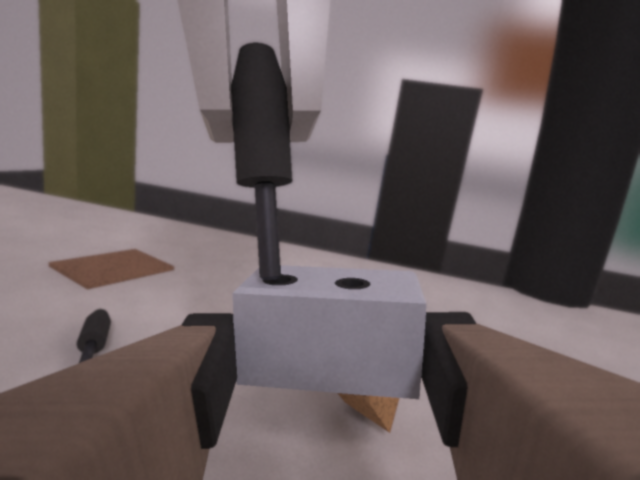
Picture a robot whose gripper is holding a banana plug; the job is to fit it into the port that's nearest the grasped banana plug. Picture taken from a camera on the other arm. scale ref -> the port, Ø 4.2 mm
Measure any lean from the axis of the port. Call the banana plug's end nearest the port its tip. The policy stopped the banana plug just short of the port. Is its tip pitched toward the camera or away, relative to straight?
Its tip is pitched toward the camera.
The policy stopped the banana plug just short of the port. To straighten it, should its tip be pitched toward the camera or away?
Its tip should be pitched away from the camera.
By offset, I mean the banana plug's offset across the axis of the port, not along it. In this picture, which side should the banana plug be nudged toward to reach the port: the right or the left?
It should be nudged toward the right.
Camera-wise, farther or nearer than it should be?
Nearer
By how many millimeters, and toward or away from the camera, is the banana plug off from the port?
2.9 mm toward the camera.
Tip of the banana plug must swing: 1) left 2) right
1
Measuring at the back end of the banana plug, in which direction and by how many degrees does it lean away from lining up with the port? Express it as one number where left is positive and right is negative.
+2°
